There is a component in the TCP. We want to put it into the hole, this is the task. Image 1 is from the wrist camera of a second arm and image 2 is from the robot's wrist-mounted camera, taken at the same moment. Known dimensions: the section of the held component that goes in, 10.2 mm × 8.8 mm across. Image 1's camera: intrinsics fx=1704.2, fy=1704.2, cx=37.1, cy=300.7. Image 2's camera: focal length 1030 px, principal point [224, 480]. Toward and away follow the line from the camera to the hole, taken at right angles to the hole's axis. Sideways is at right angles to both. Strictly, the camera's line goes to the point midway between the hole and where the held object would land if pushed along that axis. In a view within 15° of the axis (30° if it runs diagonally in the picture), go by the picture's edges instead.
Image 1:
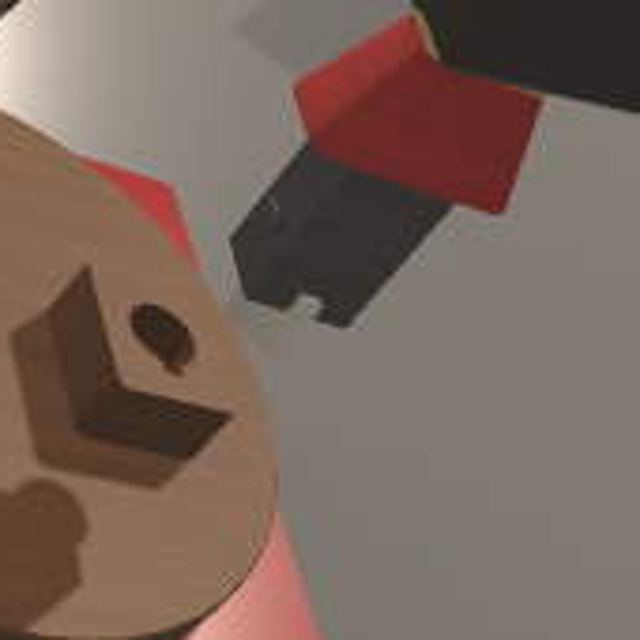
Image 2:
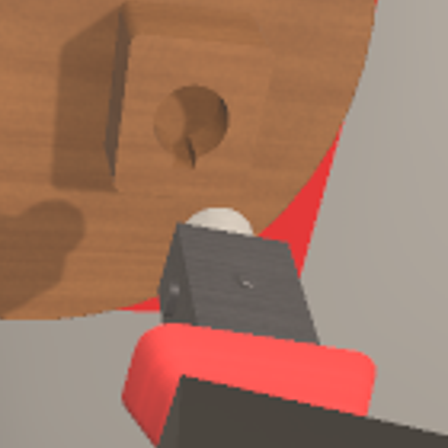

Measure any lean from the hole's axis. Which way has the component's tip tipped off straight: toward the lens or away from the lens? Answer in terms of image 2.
Away from the lens, by 2°.
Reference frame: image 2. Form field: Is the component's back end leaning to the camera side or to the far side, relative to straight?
The back end leans 2° to the camera side.
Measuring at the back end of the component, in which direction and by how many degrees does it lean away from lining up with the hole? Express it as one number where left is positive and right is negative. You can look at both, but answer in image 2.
+3°
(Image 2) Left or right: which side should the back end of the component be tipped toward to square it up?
Right
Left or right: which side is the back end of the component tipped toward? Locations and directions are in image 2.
Left
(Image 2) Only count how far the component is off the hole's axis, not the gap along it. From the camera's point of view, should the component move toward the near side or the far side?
Toward the near side.
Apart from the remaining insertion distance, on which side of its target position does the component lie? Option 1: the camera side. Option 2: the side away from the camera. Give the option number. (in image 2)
2
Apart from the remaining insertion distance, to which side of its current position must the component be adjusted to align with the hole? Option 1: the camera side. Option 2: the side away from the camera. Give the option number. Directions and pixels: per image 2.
1
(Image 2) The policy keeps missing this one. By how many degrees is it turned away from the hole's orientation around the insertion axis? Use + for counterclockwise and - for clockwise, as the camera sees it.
-6°
